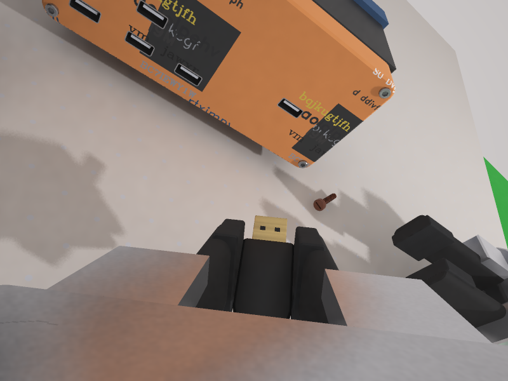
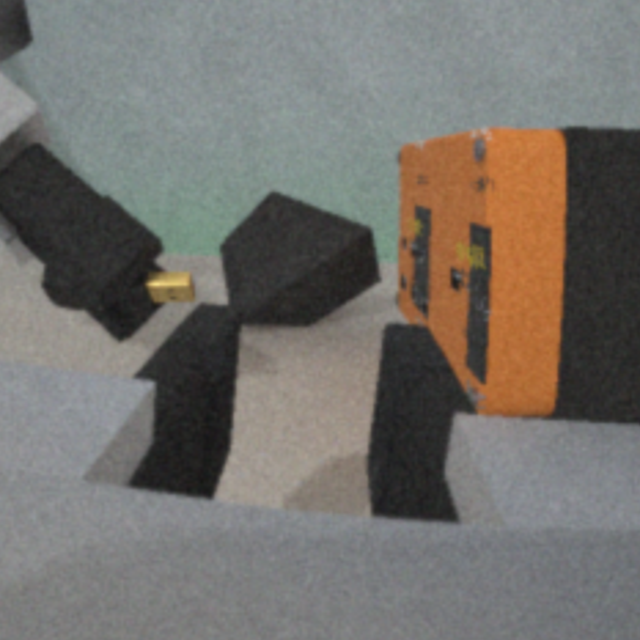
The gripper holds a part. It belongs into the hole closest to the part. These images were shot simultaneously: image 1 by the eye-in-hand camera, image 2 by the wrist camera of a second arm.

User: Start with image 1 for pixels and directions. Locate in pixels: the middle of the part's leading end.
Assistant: (270, 220)
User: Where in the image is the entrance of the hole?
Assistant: (290, 108)
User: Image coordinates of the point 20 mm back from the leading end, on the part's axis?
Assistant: (266, 266)
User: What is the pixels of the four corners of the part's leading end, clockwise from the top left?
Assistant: (255, 214), (287, 218), (286, 225), (254, 222)
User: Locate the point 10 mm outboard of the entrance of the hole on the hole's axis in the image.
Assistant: (289, 119)
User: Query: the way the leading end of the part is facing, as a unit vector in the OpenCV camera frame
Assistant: [0.11, -0.73, 0.67]
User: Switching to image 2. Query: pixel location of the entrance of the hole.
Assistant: (455, 279)
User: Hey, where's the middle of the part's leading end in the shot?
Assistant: (192, 287)
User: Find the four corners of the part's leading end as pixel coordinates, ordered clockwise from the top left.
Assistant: (190, 271), (195, 288), (194, 303), (189, 286)
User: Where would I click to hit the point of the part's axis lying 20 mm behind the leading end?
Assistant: (123, 287)
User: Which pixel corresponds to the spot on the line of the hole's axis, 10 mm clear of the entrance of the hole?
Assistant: (420, 279)
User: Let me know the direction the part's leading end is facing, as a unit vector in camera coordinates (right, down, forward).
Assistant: [1.00, 0.00, -0.02]
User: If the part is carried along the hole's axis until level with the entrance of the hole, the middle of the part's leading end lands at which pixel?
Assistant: (452, 287)
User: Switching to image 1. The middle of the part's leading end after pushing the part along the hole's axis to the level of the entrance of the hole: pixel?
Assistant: (282, 108)
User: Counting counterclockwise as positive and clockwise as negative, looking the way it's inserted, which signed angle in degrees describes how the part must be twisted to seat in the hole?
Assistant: -33°
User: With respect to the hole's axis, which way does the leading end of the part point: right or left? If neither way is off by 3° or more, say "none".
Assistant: none
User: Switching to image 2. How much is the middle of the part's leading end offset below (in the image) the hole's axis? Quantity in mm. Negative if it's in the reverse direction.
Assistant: 2.2
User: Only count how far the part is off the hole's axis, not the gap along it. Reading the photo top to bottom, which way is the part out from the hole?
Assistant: Toward the bottom
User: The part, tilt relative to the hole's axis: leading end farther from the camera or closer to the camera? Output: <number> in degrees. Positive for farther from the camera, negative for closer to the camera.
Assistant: 0
